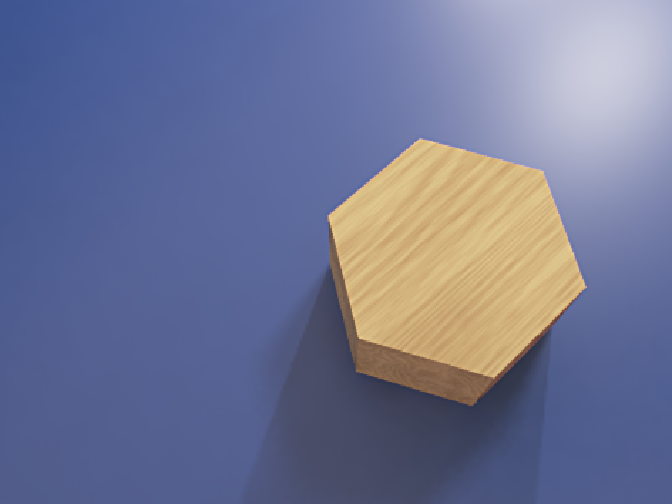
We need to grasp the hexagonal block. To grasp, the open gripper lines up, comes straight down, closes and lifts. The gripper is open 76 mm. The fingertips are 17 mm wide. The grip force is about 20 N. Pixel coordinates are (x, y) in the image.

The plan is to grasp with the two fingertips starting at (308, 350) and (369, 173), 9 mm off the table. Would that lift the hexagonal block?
No
